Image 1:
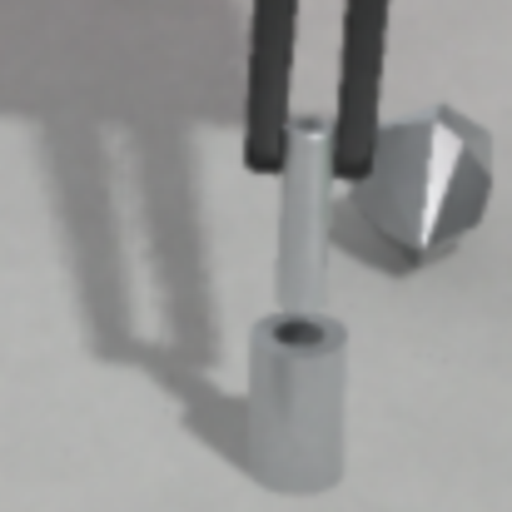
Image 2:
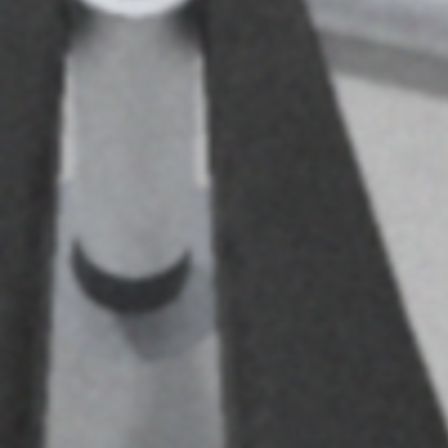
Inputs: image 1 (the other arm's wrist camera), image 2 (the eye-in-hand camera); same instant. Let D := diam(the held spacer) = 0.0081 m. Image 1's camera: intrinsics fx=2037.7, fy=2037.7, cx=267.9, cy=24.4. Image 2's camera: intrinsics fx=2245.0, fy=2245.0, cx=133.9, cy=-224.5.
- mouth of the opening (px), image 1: (298, 333)
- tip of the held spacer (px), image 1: (299, 302)
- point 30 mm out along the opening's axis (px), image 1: (301, 164)
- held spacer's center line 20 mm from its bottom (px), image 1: (306, 189)
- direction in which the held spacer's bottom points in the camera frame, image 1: [-0.05, 0.94, 0.33]
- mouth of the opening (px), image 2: (131, 259)
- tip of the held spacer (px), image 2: (134, 224)
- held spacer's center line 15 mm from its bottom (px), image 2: (134, 108)
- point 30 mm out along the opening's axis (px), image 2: (149, 20)
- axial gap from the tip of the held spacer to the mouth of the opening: 5.6 mm
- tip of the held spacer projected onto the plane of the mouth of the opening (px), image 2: (131, 263)
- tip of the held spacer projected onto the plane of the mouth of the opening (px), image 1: (299, 332)
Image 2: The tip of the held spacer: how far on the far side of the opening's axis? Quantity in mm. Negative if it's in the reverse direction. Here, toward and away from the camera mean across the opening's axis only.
-0.3
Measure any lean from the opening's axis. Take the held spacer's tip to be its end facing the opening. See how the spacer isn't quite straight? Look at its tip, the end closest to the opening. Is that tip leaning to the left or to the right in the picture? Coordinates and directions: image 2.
Right
